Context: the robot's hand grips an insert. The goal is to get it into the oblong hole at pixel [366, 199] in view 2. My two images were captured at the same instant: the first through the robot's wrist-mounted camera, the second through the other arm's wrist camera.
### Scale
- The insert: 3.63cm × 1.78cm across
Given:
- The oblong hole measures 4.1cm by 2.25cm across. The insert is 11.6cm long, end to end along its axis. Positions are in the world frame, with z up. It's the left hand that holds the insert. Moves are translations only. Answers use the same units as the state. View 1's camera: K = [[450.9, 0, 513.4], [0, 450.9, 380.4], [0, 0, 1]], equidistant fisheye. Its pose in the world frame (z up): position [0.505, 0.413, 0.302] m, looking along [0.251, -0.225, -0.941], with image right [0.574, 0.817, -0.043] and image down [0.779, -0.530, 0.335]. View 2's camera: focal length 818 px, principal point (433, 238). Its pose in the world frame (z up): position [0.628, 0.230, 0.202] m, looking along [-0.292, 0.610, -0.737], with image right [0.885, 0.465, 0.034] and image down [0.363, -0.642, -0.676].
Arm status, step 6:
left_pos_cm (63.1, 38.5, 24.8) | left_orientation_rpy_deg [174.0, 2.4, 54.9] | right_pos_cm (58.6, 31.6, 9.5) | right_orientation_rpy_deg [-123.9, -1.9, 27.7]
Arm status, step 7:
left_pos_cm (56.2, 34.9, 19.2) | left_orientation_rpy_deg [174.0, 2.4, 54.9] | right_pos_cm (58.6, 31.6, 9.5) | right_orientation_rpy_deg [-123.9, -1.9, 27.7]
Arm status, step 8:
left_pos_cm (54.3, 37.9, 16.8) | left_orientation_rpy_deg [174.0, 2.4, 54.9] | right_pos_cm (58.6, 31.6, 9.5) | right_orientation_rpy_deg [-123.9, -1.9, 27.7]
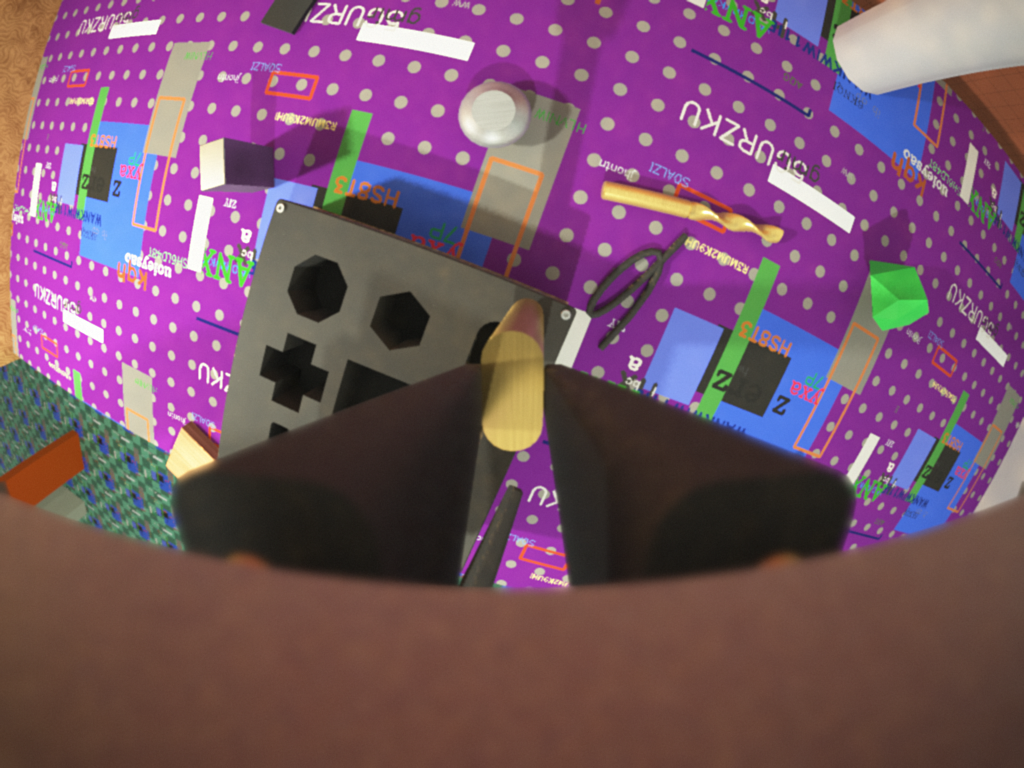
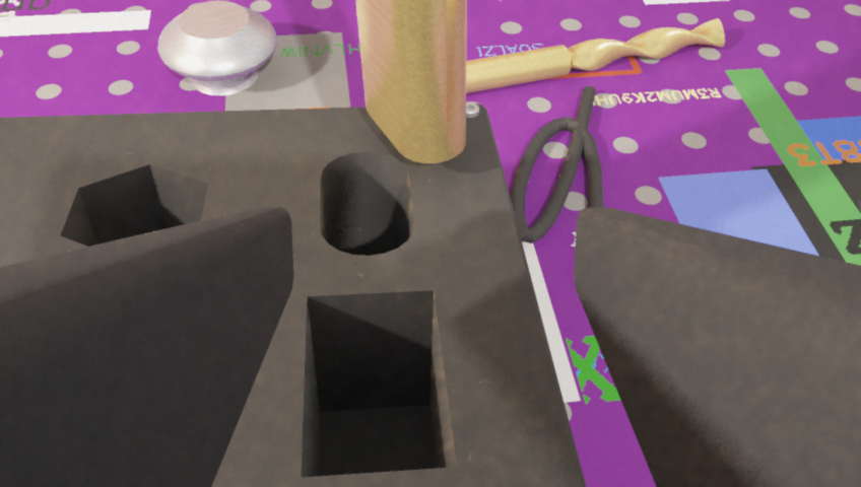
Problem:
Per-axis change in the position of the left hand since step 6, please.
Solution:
(-8.8, -0.6, -8.0)
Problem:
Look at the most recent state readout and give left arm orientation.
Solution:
[174.0, 2.4, 54.9]
